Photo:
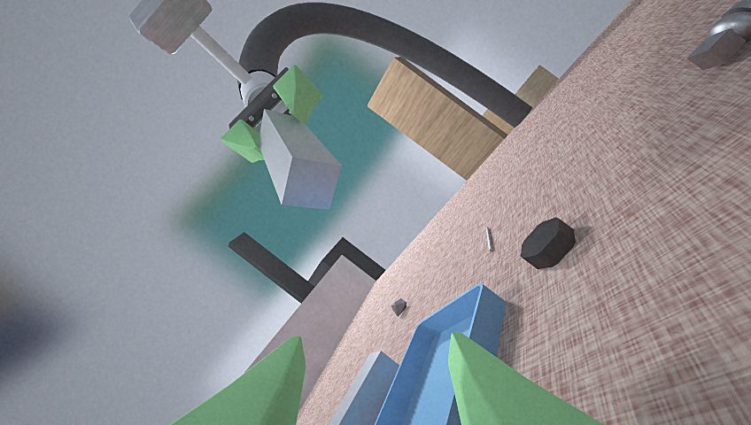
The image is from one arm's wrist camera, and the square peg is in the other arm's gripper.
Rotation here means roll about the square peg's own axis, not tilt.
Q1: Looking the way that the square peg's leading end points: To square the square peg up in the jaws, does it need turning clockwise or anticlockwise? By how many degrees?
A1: 31° anticlockwise
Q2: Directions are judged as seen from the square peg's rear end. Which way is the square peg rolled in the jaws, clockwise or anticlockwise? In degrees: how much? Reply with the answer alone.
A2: 31° clockwise
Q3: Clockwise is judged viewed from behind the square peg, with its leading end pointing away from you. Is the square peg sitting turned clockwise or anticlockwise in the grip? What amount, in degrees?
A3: 31° clockwise
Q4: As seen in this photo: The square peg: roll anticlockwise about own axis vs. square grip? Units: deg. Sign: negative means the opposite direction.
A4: +31
